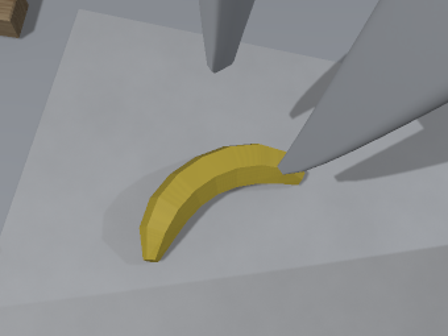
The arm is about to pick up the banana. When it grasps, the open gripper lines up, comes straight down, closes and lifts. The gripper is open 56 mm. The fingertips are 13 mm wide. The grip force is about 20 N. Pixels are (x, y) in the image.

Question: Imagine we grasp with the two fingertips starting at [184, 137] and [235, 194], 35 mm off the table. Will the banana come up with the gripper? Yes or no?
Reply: No
